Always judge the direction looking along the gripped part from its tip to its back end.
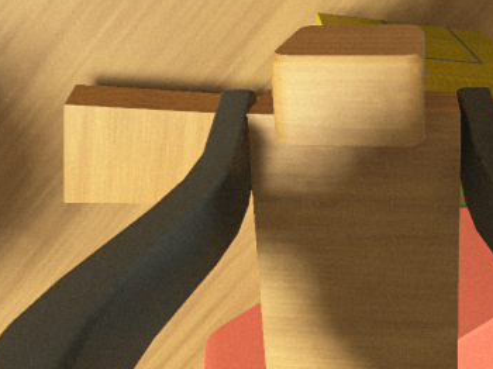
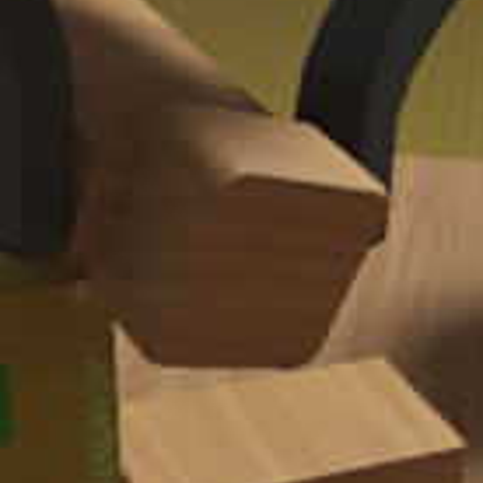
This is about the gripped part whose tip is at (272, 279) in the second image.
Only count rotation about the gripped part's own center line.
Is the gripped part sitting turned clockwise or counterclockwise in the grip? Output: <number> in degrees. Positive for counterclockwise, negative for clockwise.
-7
